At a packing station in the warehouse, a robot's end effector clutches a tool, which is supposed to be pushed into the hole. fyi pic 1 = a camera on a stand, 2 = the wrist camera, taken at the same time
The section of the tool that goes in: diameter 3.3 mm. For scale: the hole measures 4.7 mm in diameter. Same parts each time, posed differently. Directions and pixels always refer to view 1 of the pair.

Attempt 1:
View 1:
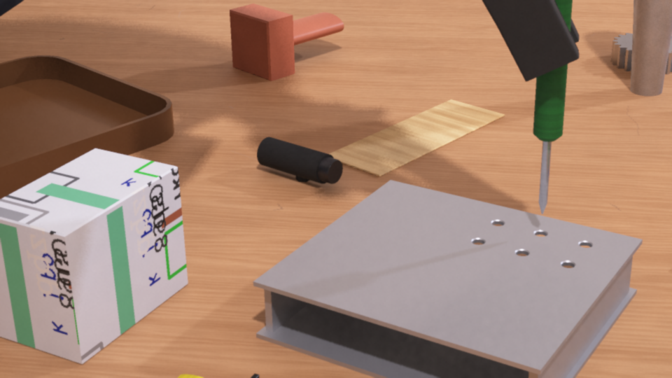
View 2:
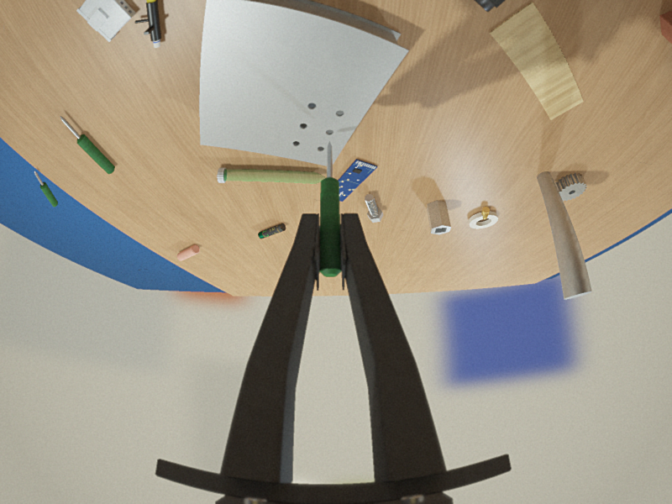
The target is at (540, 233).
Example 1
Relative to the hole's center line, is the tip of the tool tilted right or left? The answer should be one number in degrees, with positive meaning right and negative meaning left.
0

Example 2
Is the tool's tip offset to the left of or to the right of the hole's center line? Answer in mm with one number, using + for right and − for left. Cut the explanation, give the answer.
0.0

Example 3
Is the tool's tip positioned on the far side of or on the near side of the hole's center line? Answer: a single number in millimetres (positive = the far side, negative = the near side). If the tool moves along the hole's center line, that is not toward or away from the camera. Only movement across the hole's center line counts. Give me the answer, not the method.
0.0
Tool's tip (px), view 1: (542, 214)
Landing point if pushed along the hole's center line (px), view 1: (540, 233)
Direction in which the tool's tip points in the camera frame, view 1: [0.02, 0.91, 0.42]

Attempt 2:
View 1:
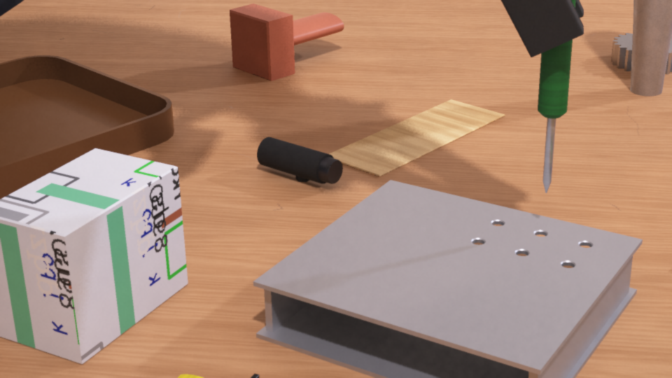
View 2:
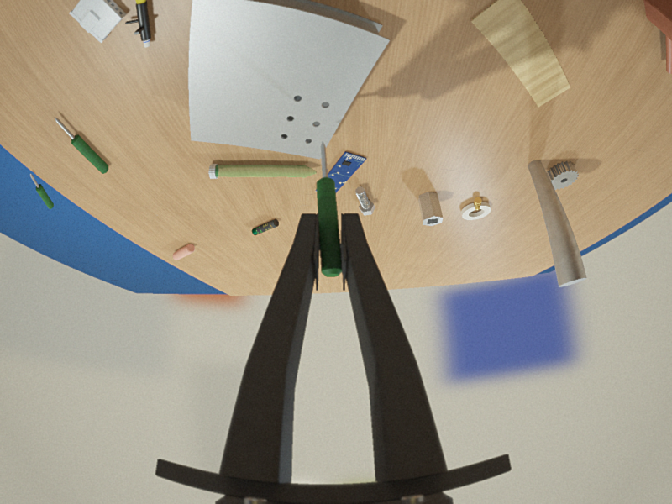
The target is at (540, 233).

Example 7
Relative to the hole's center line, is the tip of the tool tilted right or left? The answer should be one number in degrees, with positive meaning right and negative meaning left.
0

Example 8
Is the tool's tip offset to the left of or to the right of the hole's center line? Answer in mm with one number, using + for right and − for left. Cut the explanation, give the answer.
+0.9

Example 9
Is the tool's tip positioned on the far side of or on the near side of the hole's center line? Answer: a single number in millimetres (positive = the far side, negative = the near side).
+4.0
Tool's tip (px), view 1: (546, 192)
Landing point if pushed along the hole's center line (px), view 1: (543, 228)
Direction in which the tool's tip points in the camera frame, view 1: [0.01, 0.92, 0.39]

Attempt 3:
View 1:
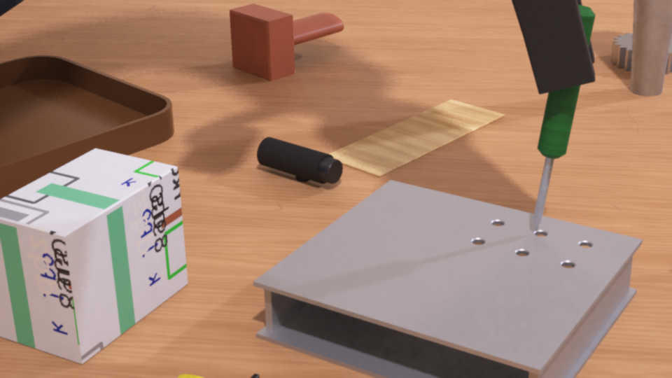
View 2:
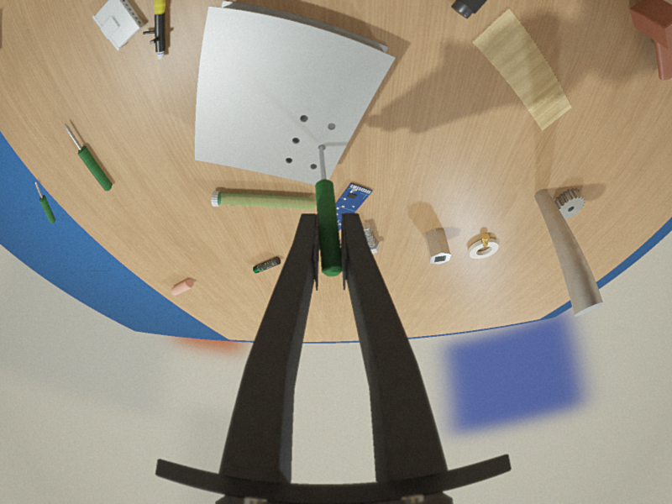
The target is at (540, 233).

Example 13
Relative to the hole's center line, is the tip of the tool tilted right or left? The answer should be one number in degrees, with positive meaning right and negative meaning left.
-7

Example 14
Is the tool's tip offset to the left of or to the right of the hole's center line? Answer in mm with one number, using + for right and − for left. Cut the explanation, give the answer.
-2.3

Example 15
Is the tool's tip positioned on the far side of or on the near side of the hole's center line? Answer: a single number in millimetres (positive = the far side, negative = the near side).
-0.7
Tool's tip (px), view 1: (534, 231)
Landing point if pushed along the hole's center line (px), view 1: (534, 233)
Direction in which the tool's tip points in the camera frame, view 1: [-0.12, 0.92, 0.37]

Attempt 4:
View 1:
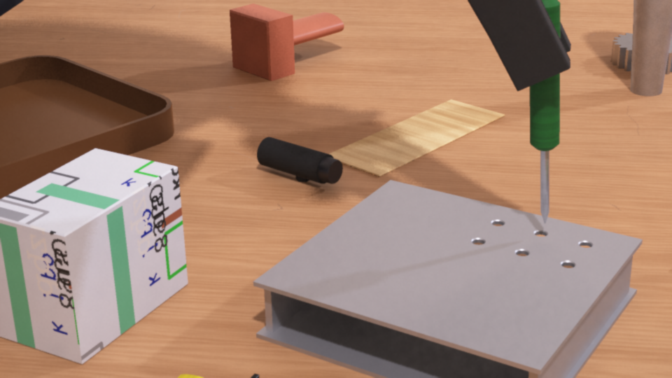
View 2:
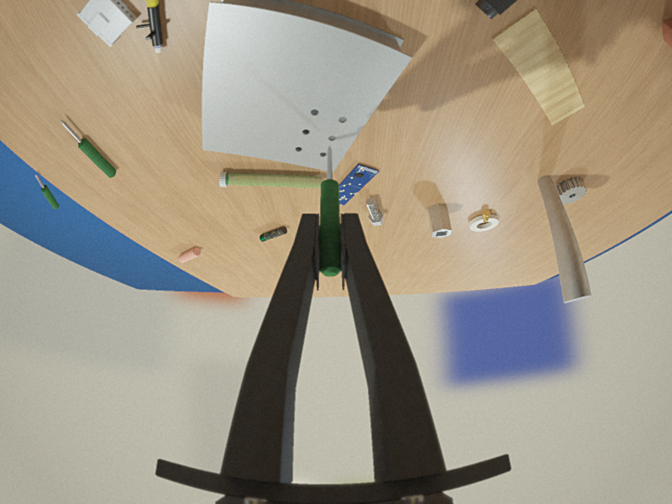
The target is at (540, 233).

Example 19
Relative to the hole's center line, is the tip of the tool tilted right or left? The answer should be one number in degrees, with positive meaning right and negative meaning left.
+4

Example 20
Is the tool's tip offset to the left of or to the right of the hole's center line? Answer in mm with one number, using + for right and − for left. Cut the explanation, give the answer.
+1.3

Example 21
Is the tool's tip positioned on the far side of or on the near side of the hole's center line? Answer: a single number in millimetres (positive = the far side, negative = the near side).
-1.7
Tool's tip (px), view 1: (545, 223)
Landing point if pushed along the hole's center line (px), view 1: (544, 235)
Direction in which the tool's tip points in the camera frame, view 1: [0.08, 0.91, 0.41]

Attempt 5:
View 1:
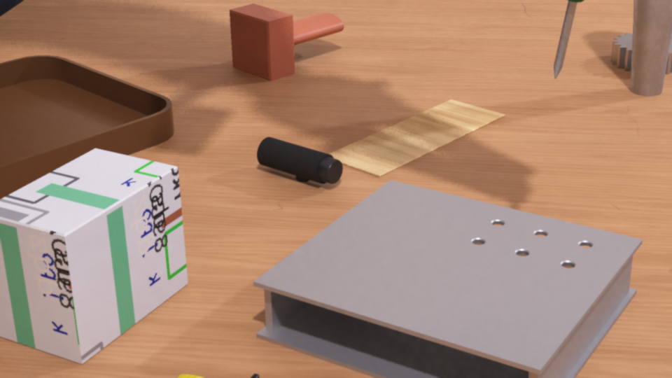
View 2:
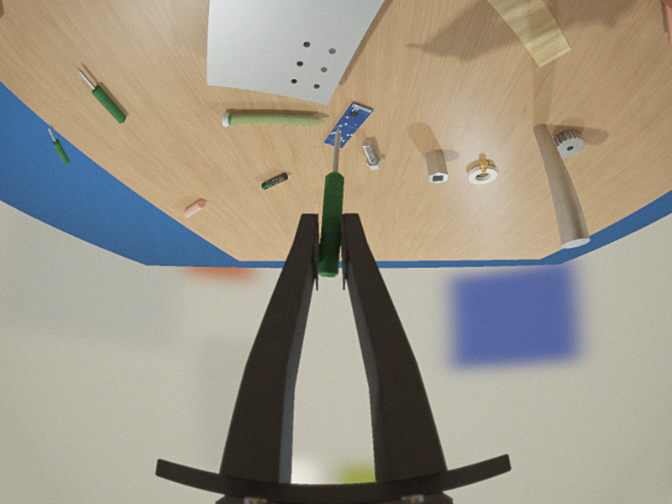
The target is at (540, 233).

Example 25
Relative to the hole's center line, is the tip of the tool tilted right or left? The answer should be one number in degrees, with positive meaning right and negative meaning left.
-8

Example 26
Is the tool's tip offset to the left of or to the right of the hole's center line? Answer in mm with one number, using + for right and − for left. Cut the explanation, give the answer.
+1.3

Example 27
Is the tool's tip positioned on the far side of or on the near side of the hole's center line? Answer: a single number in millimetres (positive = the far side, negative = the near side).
+10.8
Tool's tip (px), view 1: (555, 78)
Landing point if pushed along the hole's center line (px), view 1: (545, 220)
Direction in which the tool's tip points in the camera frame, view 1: [-0.11, 0.86, 0.49]

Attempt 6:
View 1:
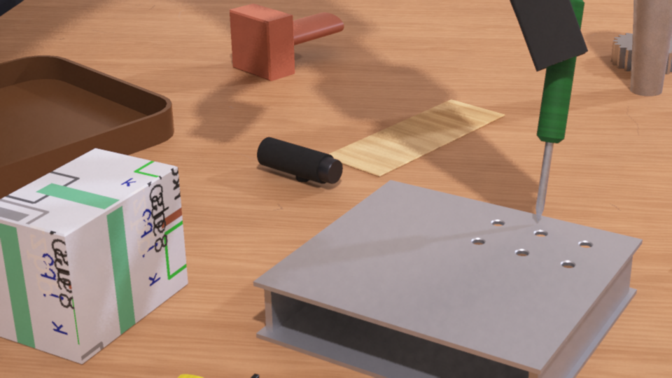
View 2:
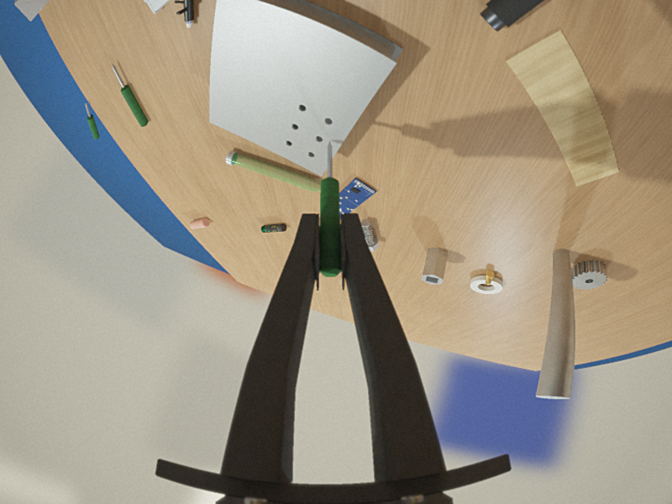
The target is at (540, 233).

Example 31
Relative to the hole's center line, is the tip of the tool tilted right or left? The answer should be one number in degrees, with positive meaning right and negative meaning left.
-4

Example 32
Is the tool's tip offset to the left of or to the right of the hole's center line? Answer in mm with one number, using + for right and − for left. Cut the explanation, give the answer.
-1.4

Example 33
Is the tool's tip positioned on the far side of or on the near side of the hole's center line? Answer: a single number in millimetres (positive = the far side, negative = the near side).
+7.7
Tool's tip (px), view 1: (537, 221)
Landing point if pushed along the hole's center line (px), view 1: (537, 224)
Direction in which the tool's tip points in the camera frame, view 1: [-0.13, 0.99, 0.11]
